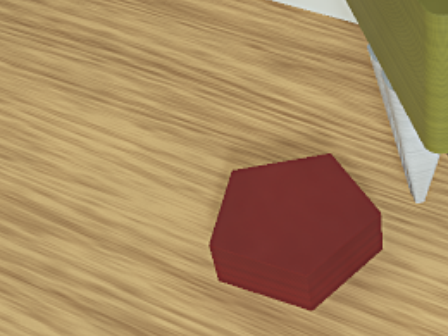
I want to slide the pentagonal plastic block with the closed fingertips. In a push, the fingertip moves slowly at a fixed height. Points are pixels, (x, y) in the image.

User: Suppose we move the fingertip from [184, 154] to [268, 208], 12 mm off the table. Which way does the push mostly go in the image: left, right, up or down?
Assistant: right

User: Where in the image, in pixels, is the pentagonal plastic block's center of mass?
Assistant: [295, 227]

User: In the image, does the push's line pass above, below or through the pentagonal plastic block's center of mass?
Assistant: Through it

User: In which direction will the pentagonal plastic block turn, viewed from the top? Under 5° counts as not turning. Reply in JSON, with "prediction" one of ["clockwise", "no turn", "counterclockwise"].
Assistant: {"prediction": "no turn"}
